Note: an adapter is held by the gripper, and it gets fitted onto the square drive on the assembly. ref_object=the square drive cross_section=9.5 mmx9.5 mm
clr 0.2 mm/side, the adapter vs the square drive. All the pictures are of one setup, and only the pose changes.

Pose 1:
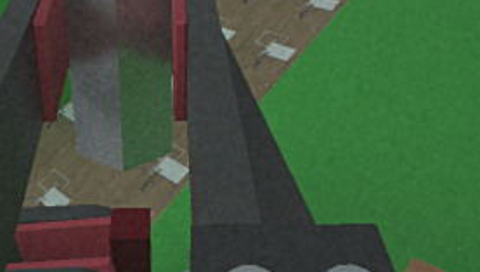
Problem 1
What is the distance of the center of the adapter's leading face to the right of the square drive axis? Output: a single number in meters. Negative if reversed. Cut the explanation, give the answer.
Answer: 0.0000
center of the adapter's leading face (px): (126, 135)

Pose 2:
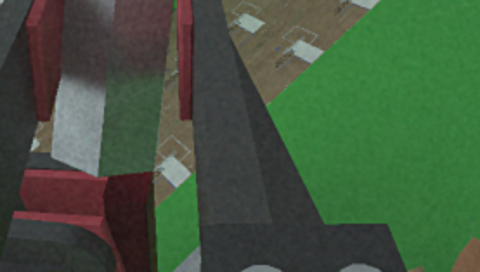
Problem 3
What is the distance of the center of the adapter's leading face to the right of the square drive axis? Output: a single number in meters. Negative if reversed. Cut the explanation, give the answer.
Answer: -0.0040
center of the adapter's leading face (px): (106, 152)

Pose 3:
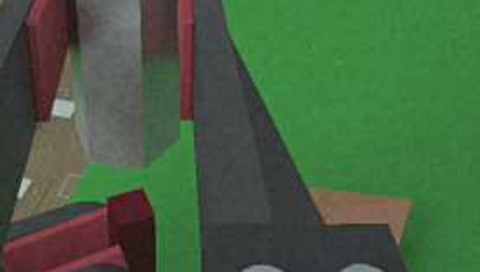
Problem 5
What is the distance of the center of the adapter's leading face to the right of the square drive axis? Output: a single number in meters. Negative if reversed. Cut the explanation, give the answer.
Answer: 0.0000
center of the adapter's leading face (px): (127, 134)

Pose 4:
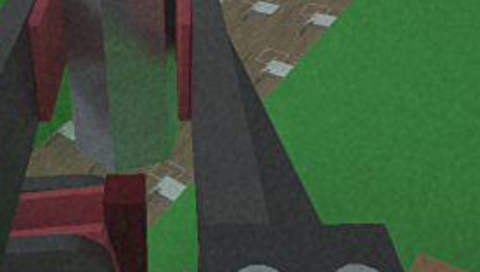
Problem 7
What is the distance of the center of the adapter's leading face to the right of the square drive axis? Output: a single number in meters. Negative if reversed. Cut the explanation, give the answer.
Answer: 0.0015
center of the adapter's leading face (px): (129, 138)

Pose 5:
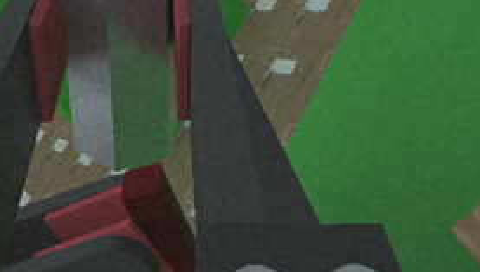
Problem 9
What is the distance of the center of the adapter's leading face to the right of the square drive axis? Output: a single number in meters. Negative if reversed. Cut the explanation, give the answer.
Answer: 0.0014
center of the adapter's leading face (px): (126, 135)

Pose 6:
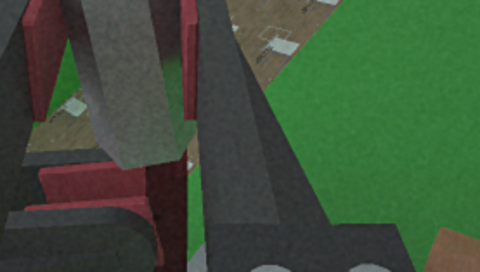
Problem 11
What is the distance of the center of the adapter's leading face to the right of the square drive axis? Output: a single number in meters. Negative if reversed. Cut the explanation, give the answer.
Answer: -0.0039
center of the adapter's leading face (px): (149, 134)

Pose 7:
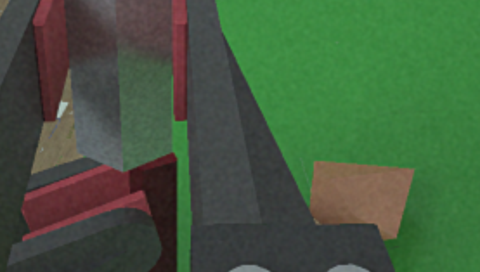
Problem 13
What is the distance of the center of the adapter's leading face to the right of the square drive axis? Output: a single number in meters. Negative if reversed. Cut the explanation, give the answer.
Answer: -0.0058
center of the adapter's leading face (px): (126, 135)

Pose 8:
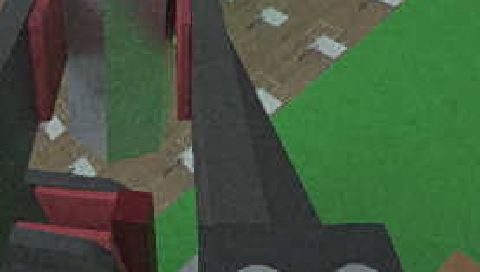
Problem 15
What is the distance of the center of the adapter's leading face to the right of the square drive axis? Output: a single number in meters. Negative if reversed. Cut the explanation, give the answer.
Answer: -0.0007
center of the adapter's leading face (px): (121, 124)
